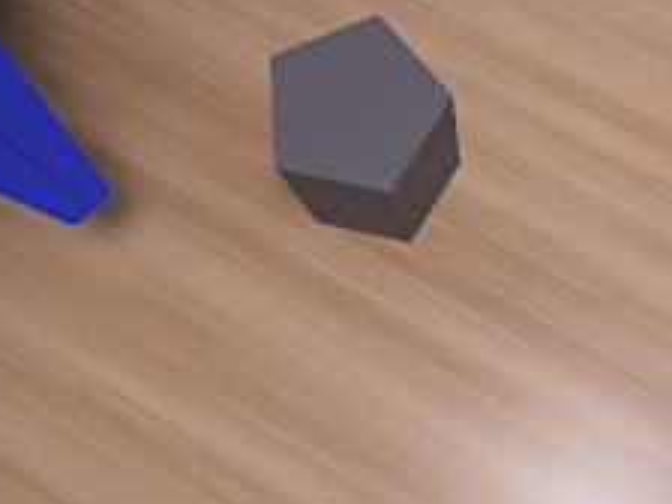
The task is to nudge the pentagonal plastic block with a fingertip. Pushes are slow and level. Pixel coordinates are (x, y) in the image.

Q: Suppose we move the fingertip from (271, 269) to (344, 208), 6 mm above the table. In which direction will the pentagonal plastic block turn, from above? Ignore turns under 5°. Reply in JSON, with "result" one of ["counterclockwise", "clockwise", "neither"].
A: {"result": "neither"}
